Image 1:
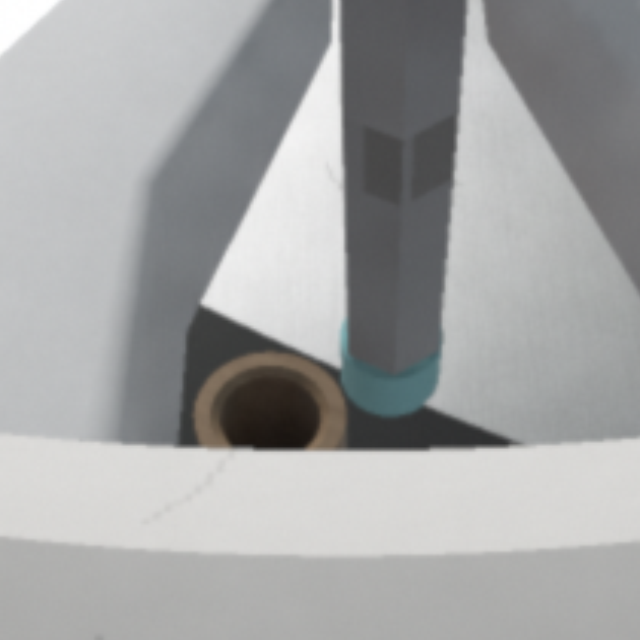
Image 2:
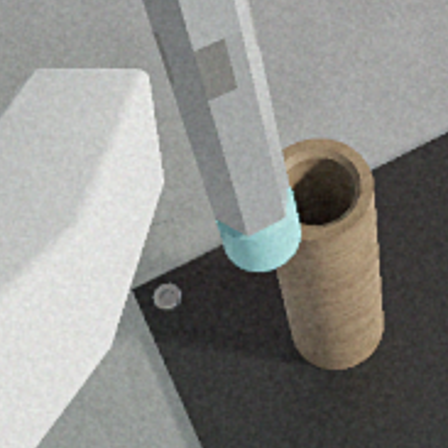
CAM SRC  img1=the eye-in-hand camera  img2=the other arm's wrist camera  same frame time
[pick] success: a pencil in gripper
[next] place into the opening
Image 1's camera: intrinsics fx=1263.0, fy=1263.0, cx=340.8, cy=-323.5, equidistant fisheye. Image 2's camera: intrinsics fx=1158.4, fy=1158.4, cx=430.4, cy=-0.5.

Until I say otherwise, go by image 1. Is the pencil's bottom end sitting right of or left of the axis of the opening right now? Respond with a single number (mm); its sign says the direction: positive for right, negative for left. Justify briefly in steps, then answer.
Bottom at [390, 377], opening at [269, 414]
Gap along the axis ≈ 7.3 mm
Pushed straight in, it lands at [388, 407]
Its miss has a component of 118.6 px right
Scale that way ≈ 8.71 px/mm
Offset = 118.6 / 8.71 = 13.6 mm
So: 13.6

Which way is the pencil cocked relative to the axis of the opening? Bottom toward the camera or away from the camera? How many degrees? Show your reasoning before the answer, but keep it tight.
If it were straight, the pencil would be seen about 29° from end-on
It's seen about 27° from end-on
Its tail end leans 29 - 27 = 2° toward the camera, so its bottom points away from the camera
So: Away, 2°
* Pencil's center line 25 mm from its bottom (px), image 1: [393, 263]
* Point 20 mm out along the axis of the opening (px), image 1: [261, 328]
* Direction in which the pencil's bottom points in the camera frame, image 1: [0.01, 0.86, 0.52]
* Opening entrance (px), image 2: [316, 187]
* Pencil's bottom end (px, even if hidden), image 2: [263, 239]
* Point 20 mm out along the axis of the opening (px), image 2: [305, 118]
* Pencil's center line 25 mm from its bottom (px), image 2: [237, 144]
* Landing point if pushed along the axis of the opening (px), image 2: [268, 261]
